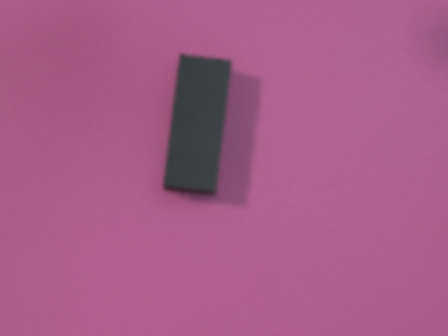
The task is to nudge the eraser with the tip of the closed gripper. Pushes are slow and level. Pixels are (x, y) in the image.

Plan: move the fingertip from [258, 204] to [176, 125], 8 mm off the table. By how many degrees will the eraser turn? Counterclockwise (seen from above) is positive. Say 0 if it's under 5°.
-50
